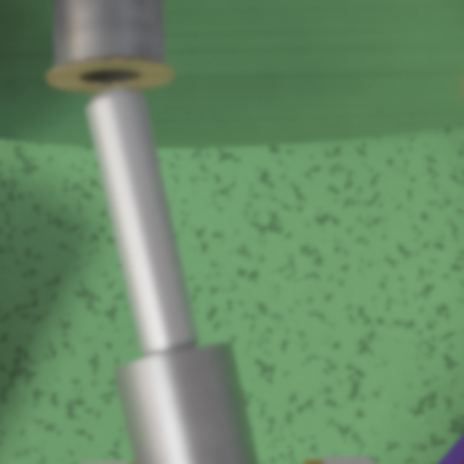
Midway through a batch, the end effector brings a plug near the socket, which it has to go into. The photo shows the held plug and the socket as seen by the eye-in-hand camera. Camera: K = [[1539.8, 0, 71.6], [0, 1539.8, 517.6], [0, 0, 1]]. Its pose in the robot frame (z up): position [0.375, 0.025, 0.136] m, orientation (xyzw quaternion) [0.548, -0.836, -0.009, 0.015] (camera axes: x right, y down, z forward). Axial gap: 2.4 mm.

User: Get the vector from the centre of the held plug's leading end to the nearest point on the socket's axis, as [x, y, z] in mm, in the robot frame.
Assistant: [0.0, 0.0, -4.5]
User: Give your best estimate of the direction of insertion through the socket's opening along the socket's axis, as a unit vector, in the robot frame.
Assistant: [0.93, -0.38, 0.00]
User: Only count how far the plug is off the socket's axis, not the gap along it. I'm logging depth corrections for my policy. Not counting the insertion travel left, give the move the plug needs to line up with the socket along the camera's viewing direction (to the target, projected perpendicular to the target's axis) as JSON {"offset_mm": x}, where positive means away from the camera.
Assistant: {"offset_mm": 5}
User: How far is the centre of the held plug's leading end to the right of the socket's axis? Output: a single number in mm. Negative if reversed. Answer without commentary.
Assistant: 0
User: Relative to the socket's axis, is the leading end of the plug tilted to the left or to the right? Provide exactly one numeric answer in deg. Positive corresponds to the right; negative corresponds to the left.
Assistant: -12
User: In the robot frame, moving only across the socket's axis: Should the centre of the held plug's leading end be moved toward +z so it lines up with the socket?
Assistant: No
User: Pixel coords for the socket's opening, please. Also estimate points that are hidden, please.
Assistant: (110, 76)
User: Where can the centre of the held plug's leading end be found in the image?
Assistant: (113, 94)
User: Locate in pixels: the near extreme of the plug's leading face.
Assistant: (113, 89)
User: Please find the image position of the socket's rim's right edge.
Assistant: (141, 75)
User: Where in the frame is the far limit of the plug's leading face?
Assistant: (113, 99)
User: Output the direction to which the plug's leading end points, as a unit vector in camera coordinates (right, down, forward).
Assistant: [-0.22, -0.97, -0.02]
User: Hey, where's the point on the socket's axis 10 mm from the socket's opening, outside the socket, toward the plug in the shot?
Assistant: (113, 219)
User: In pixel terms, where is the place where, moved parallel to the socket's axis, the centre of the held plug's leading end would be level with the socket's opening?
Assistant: (112, 58)
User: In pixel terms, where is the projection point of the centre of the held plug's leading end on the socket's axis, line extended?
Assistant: (110, 110)
